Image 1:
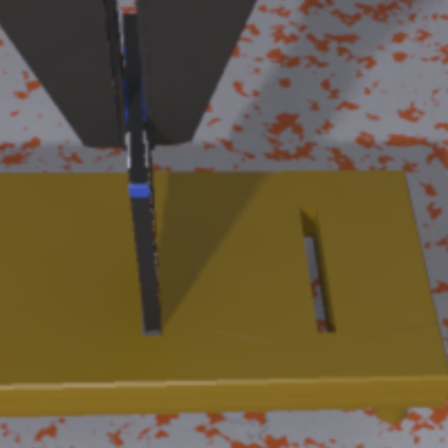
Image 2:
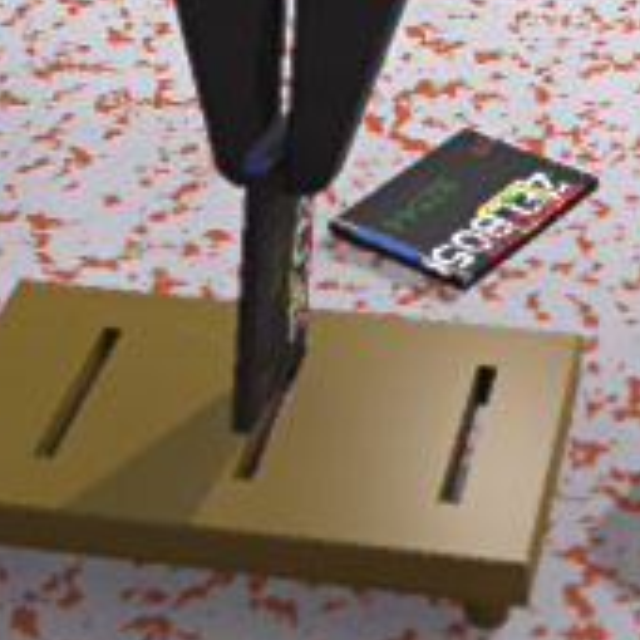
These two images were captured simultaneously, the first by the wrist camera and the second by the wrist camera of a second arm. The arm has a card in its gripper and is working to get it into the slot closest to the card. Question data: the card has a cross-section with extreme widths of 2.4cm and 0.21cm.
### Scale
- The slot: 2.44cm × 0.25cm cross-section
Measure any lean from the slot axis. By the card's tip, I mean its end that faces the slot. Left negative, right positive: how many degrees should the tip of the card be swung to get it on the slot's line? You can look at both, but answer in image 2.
7°
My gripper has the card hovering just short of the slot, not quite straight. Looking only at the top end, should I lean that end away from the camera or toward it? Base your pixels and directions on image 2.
Toward the camera.
